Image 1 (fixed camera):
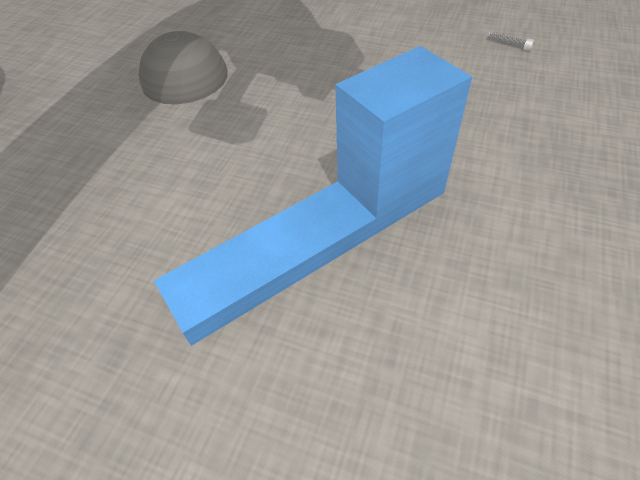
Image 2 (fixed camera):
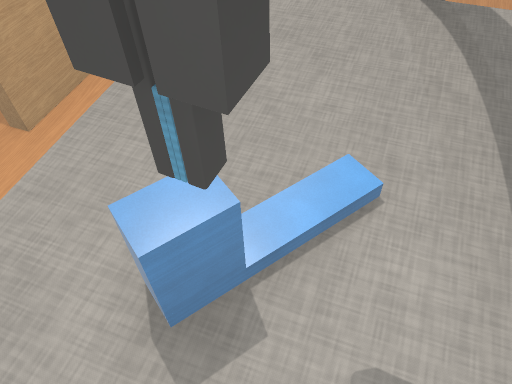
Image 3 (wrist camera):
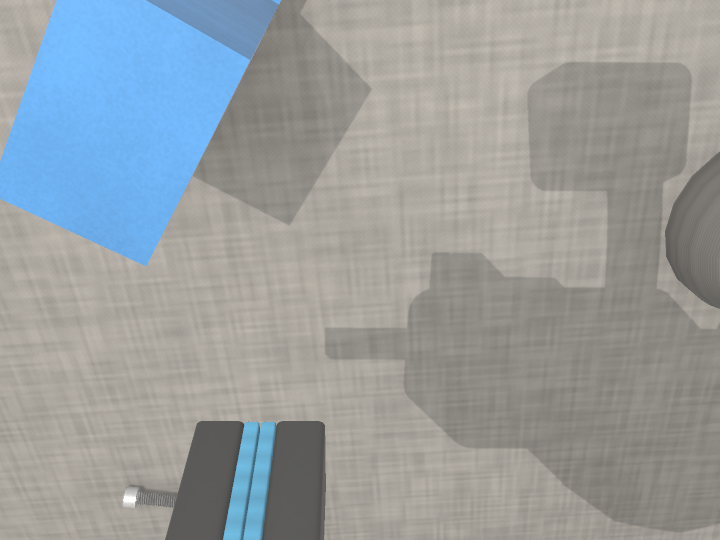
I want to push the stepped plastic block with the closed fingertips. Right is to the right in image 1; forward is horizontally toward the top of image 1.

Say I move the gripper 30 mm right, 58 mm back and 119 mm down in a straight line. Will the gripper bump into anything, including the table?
Yes.
